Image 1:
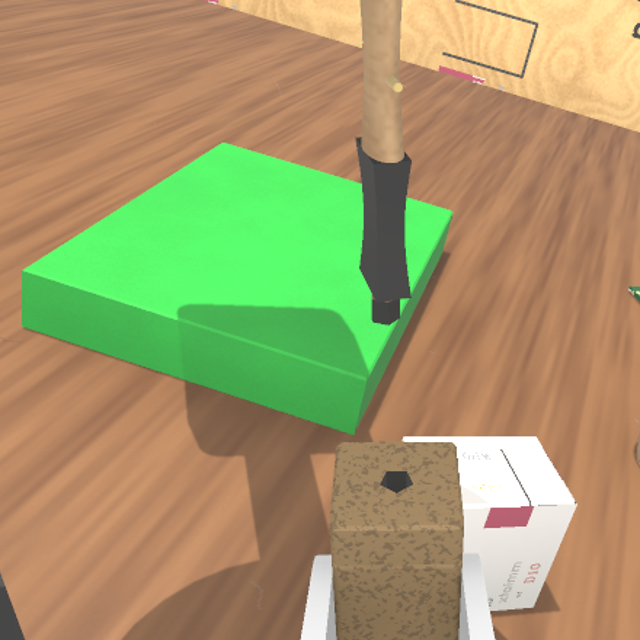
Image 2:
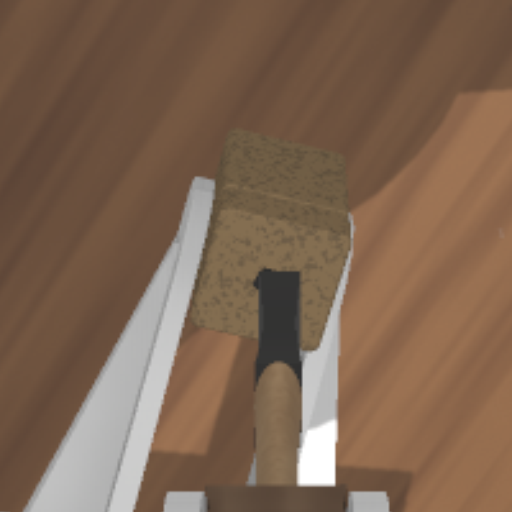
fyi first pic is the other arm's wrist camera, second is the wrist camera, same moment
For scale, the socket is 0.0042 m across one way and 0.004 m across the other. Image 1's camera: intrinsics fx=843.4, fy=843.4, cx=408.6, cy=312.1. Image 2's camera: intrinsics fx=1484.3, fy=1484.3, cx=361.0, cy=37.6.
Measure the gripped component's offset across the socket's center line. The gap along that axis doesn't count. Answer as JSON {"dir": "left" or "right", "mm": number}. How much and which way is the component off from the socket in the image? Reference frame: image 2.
{"dir": "right", "mm": 1.1}

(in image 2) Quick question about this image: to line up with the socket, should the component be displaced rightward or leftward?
It should be displaced leftward.

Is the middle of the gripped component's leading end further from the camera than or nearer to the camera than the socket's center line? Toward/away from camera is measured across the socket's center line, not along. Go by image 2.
nearer

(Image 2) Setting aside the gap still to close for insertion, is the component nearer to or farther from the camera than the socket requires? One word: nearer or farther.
nearer

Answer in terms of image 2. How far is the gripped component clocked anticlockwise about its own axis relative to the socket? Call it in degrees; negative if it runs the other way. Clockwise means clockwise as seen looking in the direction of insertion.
15

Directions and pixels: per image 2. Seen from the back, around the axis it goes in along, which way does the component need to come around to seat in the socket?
Clockwise
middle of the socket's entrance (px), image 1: [396, 480]
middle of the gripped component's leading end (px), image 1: [385, 318]
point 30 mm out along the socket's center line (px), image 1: [395, 266]
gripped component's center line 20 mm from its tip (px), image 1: [382, 164]
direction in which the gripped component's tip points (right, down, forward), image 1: [0.00, 0.86, 0.51]
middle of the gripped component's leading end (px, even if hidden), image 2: [280, 285]
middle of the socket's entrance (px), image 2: [270, 283]
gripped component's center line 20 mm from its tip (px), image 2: [278, 394]
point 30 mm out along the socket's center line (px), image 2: [266, 435]
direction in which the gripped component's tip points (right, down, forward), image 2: [-0.04, -0.34, 0.94]
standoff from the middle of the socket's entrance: 17.8 mm
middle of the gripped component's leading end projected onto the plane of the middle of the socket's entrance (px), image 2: [281, 208]
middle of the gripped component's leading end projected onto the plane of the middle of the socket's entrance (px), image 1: [386, 431]
